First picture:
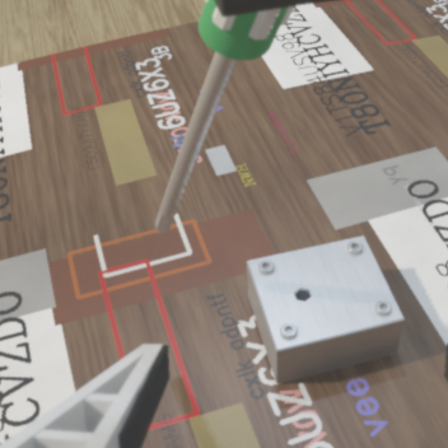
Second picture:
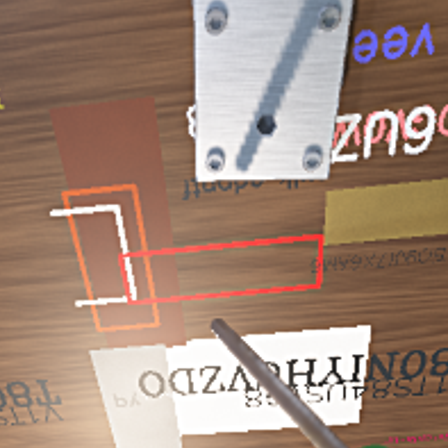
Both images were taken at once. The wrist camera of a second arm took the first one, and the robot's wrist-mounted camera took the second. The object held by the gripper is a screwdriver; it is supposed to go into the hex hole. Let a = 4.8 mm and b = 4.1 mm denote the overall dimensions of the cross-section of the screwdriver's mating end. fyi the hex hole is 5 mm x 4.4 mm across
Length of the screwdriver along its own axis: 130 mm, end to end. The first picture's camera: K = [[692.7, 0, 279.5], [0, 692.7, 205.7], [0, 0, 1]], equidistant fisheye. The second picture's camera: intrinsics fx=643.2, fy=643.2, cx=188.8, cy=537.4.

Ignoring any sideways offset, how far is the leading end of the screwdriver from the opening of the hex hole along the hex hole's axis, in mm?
31 mm

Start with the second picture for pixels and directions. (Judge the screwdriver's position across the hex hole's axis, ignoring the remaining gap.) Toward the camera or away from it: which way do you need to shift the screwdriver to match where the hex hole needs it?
Toward

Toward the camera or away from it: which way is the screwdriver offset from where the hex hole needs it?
Away

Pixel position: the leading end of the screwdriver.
[217, 325]

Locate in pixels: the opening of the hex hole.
[266, 126]

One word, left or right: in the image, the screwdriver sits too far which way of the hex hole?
left

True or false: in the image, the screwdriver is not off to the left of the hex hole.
False

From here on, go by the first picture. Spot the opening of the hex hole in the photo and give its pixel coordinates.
[302, 294]

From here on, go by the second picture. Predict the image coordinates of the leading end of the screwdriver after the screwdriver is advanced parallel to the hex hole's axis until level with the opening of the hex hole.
[216, 267]

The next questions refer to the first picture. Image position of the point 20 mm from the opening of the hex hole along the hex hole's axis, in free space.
[304, 254]

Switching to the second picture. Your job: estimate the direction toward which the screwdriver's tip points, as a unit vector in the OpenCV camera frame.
[-0.30, -0.60, 0.75]

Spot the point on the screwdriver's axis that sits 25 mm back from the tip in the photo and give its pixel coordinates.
[248, 358]

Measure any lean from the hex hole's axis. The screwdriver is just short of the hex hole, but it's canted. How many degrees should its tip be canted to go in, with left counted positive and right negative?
-20°

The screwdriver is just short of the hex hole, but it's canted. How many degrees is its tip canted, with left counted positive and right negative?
+20°

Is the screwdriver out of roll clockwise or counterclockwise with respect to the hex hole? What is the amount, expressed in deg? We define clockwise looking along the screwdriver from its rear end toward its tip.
counterclockwise, 1°

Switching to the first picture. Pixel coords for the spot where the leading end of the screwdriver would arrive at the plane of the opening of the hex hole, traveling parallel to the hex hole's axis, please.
[173, 289]

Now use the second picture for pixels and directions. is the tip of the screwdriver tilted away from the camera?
yes

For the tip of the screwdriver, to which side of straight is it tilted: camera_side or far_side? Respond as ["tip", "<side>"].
["tip", "far_side"]

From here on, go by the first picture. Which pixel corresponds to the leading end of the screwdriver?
[162, 226]

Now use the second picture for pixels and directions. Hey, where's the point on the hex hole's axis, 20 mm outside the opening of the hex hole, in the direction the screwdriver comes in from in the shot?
[271, 159]
